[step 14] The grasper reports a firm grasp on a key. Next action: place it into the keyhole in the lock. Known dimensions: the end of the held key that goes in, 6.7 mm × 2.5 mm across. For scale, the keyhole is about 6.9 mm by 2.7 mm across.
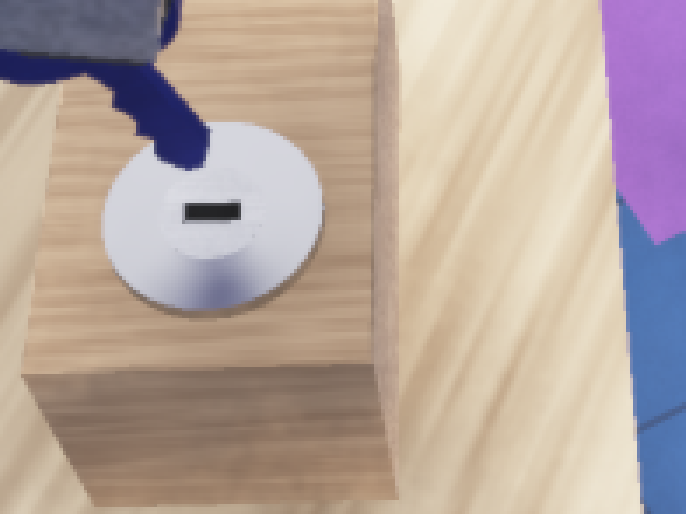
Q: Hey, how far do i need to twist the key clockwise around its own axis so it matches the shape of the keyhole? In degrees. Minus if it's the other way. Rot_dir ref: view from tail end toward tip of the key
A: 0
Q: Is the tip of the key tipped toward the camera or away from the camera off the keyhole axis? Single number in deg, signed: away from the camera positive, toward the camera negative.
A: -8
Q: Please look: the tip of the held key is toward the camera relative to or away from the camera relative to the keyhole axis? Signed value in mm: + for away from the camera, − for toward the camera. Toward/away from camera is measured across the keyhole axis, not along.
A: 0
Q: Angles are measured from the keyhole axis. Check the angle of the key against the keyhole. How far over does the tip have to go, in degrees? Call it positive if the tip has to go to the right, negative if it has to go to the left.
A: -18°
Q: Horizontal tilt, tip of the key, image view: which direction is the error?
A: Right
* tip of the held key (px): (197, 160)
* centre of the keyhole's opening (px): (212, 212)
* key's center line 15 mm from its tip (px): (128, 84)
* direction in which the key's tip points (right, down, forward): [0.40, 0.55, 0.73]
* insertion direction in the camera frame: [0.07, 0.56, 0.82]
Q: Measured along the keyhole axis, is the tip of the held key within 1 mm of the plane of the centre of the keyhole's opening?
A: no
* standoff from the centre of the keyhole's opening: 11 mm
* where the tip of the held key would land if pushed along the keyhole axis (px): (213, 213)
